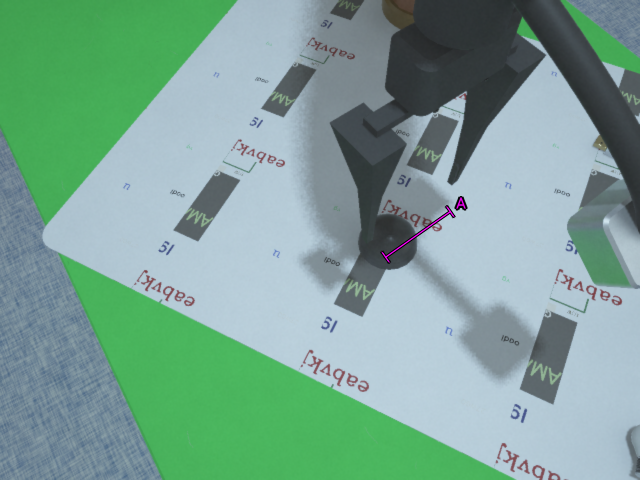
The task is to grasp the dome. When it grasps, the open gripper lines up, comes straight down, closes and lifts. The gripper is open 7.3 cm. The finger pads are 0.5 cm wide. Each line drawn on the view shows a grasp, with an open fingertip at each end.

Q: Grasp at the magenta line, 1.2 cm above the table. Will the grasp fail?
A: Yes.
